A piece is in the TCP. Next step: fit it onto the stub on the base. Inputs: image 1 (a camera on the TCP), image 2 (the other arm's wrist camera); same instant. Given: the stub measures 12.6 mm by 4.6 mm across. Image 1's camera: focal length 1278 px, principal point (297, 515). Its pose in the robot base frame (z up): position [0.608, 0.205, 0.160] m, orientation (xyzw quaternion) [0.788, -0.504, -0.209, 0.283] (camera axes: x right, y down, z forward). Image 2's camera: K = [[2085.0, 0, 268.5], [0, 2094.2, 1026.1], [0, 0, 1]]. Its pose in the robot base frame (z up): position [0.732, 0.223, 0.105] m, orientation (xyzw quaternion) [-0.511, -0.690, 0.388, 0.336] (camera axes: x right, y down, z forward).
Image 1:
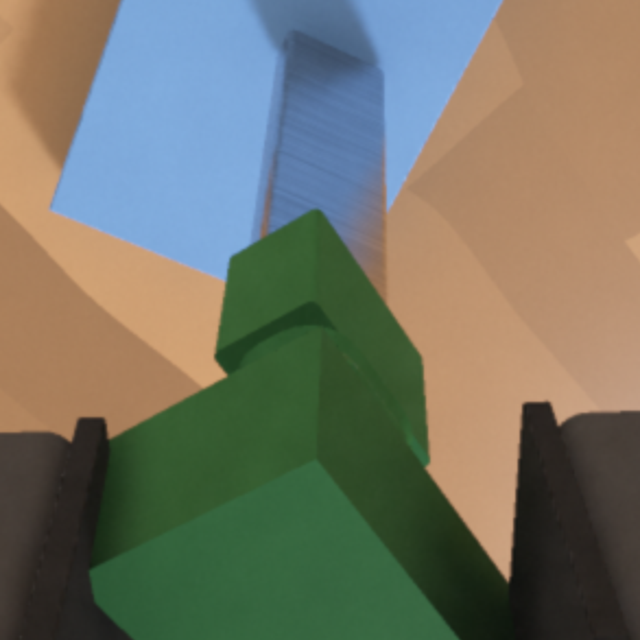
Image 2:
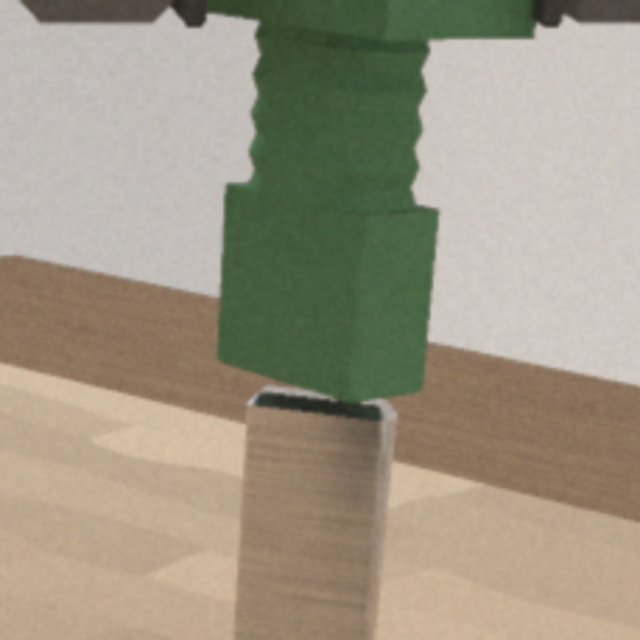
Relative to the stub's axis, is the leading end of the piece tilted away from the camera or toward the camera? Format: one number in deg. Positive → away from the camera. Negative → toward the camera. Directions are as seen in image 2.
1.2
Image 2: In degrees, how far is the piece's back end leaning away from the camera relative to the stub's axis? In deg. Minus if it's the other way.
-1.2
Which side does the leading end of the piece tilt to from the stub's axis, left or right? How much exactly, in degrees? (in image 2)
0.3° right
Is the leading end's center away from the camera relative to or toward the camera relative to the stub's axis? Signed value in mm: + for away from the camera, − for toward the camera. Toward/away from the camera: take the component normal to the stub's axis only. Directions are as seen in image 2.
-3.4
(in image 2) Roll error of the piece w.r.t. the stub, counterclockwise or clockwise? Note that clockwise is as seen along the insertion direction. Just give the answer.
clockwise
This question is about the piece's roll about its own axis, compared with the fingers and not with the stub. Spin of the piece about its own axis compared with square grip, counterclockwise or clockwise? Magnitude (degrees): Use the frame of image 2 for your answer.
30.9° counterclockwise
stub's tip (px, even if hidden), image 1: (314, 329)
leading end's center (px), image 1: (328, 310)
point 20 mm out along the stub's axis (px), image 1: (304, 478)
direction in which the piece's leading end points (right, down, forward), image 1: [0.04, -0.64, 0.76]
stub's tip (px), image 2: (323, 395)
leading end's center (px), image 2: (318, 377)
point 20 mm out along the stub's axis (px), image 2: (342, 143)
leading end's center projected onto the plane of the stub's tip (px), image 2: (316, 403)
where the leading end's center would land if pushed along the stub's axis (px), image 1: (329, 296)
